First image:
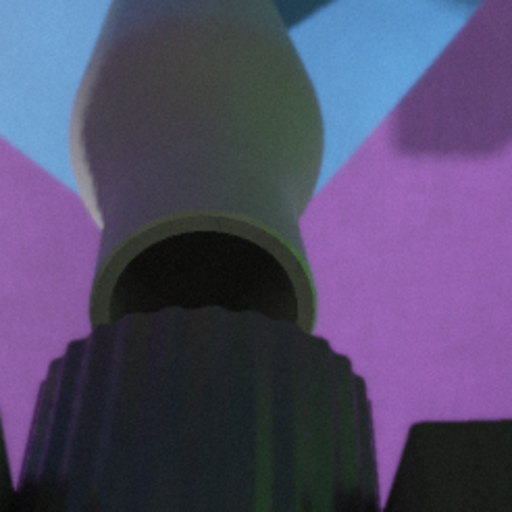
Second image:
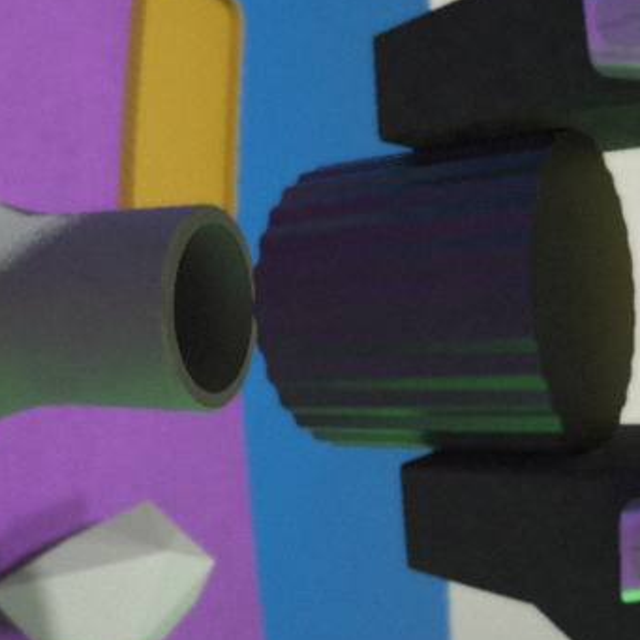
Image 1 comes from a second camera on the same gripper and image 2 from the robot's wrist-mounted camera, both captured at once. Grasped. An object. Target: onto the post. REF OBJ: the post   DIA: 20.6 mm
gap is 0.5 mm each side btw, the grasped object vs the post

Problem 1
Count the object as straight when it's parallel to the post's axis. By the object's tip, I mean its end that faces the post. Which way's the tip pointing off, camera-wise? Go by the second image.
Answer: Away from the camera.

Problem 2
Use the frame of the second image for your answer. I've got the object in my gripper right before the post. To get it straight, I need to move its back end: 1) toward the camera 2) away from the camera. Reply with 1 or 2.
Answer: 2

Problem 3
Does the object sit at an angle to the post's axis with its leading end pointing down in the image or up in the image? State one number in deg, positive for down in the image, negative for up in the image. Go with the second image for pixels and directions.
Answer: 3

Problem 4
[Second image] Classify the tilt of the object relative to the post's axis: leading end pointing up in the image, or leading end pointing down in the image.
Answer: Down

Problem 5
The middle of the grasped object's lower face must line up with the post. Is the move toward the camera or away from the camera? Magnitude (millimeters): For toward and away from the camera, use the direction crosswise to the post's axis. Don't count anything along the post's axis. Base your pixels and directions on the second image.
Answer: Away, 1.5 mm

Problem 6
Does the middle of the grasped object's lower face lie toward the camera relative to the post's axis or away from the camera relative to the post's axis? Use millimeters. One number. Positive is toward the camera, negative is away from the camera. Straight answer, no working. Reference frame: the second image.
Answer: 1.5
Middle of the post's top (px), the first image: (203, 315)
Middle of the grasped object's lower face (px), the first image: (203, 420)
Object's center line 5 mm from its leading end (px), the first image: (200, 472)
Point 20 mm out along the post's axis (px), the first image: (208, 453)
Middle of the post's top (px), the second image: (216, 307)
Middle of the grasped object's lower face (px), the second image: (344, 305)
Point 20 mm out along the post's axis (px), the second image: (413, 305)
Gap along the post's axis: 14.0 mm
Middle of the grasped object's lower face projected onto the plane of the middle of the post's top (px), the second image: (209, 306)
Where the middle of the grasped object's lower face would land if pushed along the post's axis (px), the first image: (201, 329)
